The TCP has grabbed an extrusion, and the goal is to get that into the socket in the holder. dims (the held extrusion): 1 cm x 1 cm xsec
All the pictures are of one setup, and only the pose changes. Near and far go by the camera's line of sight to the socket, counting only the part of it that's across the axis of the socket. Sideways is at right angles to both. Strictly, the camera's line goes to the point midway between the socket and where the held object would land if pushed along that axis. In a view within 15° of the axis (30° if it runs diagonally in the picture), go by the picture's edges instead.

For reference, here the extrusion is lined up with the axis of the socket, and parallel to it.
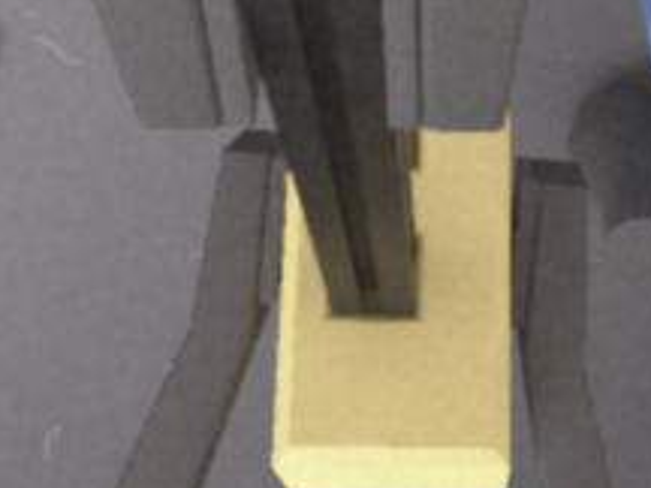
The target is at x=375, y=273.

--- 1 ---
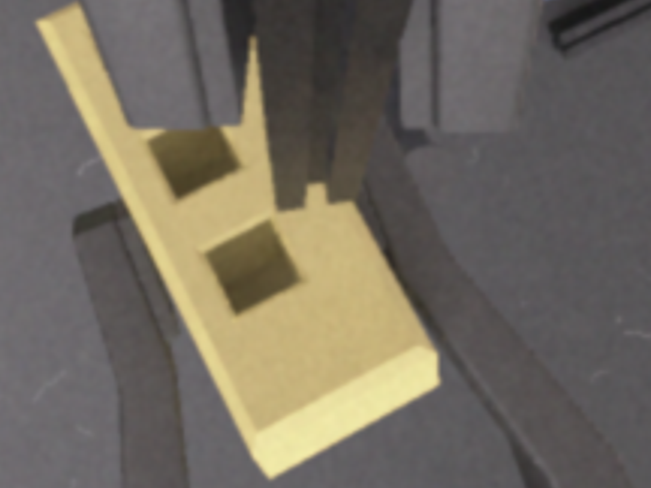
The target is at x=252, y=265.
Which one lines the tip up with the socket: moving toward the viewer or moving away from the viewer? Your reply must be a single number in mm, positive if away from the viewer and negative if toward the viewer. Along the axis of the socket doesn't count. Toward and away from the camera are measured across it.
-1.3
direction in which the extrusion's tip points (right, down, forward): [-0.12, 0.21, 0.97]

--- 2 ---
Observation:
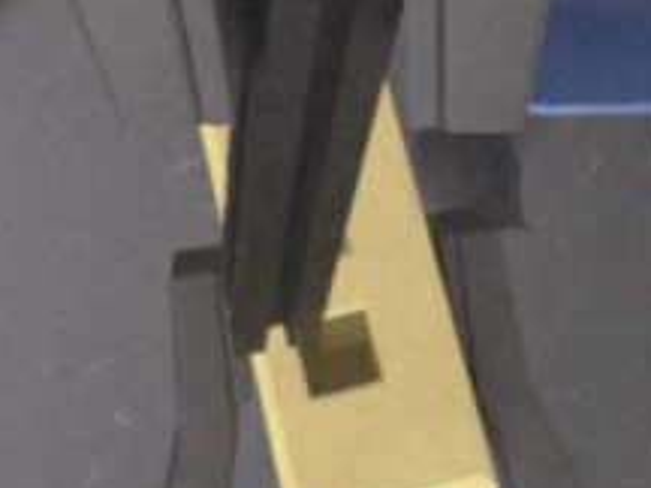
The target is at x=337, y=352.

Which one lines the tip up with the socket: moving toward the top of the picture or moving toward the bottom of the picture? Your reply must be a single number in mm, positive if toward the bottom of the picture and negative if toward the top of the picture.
-1.9
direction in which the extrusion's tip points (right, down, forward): [-0.17, 0.44, 0.88]

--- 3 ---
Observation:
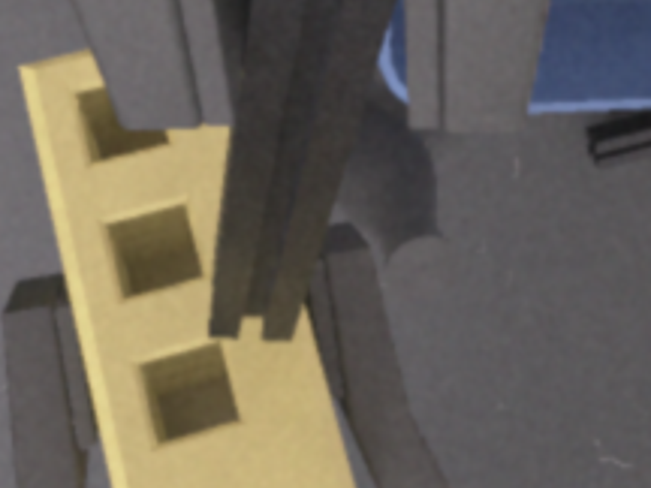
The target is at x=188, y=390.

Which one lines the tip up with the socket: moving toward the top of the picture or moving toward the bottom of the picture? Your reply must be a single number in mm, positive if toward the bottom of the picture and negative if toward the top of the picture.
8.9
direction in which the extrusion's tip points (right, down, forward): [-0.20, 0.42, 0.88]

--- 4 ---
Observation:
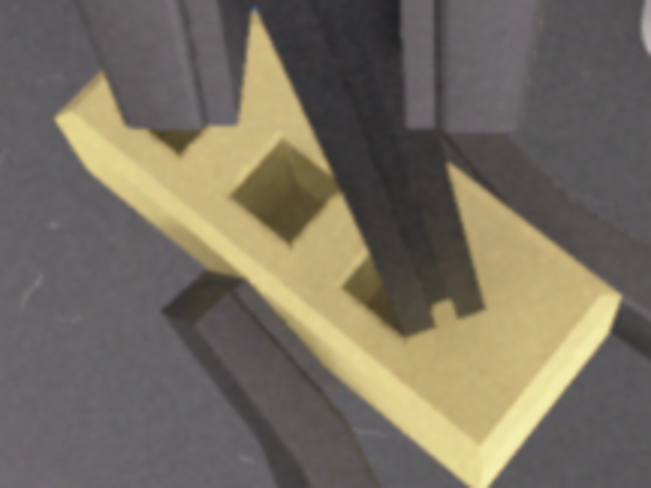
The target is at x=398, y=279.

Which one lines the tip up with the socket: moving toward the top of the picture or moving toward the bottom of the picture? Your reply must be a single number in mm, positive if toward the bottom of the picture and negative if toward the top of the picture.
-2.4
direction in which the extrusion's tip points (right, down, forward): [0.06, 0.40, 0.91]

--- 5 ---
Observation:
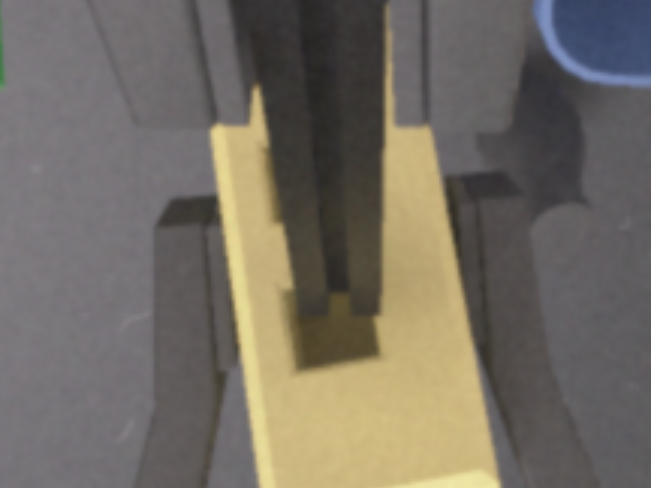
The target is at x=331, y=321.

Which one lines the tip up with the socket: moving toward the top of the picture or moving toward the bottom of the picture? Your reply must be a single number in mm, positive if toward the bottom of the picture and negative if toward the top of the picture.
4.8
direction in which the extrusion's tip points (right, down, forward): [-0.07, 0.39, 0.92]

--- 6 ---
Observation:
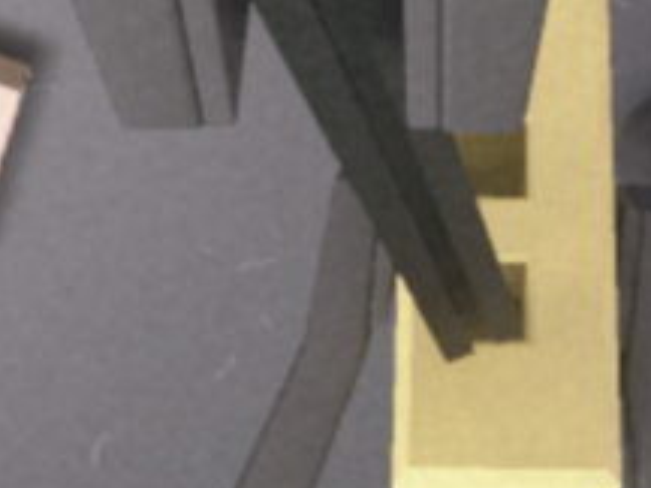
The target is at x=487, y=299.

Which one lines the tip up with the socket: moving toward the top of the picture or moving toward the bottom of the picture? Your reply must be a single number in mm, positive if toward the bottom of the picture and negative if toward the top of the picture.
-3.8
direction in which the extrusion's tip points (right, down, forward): [0.12, 0.44, 0.89]

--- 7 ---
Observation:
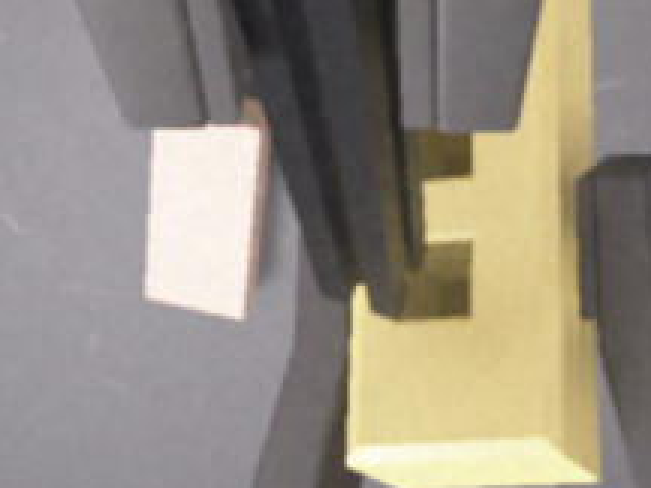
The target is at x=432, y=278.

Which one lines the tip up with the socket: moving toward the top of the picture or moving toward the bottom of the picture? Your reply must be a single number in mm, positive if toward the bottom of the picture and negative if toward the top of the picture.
-2.3
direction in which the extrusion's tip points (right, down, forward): [-0.02, 0.38, 0.92]
